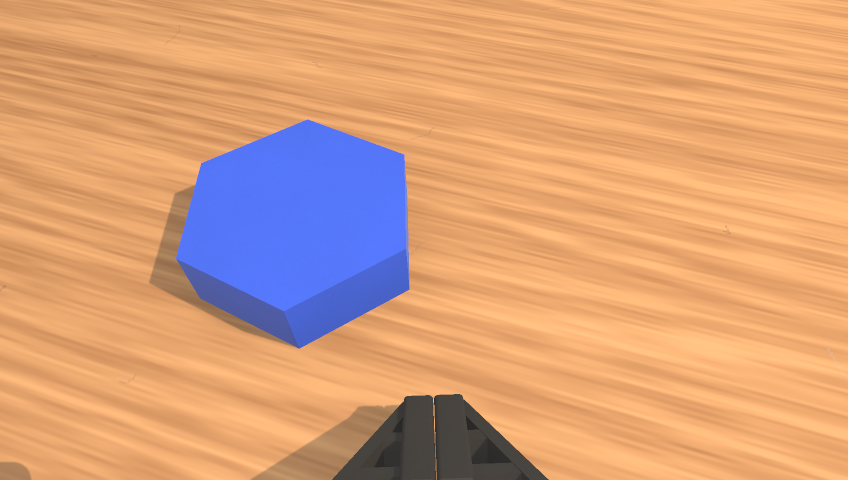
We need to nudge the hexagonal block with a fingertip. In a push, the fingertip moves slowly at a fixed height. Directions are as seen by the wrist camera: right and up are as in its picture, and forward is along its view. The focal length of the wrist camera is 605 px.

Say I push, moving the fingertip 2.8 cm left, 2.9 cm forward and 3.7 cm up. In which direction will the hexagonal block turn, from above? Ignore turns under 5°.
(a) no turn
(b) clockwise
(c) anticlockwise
a

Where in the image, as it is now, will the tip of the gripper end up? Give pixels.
[330, 255]
